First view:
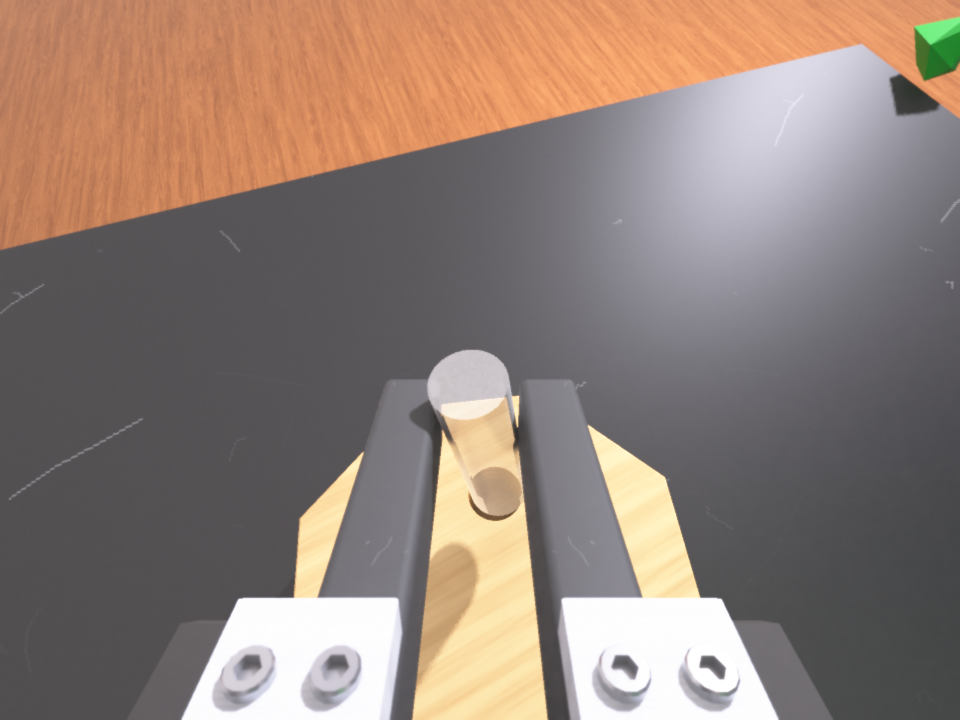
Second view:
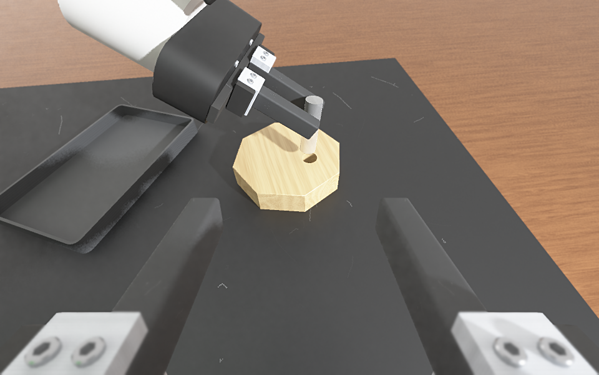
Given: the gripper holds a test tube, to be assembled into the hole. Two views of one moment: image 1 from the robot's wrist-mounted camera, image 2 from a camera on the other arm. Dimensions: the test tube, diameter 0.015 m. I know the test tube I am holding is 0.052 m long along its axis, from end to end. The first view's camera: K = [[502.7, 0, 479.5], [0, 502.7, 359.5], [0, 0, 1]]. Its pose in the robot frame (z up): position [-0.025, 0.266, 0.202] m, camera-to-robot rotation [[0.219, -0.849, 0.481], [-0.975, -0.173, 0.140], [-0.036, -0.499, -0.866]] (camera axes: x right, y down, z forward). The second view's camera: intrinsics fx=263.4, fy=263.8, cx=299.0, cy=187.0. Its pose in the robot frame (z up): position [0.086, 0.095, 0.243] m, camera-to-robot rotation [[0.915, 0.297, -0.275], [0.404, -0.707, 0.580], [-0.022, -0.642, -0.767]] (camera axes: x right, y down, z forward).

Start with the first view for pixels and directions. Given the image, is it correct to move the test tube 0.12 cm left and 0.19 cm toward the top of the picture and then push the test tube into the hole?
No. Tilt the test tube's upper end 6° right and 5° toward the bottom of the picture, pivoting on its tip. Then make that move, and guide it straight in.
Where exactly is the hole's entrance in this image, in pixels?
(495, 493)
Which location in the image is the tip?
(499, 488)
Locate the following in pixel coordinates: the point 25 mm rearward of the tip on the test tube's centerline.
(487, 448)
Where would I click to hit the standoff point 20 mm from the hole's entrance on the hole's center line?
(494, 471)
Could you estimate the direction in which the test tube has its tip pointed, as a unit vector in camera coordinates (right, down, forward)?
[0.14, 0.57, 0.81]
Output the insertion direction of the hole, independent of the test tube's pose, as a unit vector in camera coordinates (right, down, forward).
[0.04, 0.50, 0.87]
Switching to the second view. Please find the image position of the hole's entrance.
(309, 157)
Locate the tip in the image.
(307, 149)
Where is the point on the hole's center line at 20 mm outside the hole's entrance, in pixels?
(309, 142)
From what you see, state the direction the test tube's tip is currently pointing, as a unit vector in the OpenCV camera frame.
[-0.09, 0.70, 0.71]
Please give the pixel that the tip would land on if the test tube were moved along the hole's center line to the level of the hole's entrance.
(307, 158)
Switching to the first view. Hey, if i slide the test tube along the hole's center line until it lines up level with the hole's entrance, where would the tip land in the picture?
(499, 499)
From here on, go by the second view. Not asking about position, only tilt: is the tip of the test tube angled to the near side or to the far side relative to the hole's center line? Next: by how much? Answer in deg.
5° to the near side
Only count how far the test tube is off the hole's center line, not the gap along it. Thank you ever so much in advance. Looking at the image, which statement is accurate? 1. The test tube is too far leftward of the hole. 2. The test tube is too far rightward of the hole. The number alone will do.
1
